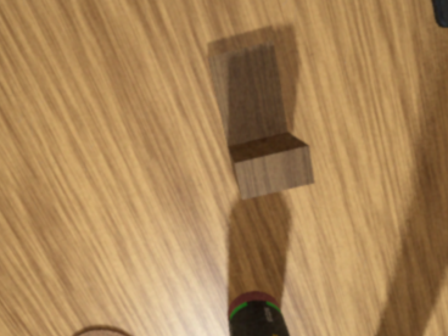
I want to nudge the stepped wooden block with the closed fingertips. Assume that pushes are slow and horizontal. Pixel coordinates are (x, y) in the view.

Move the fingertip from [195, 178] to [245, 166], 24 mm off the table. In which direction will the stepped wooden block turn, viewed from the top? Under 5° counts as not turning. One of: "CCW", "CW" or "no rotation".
CCW
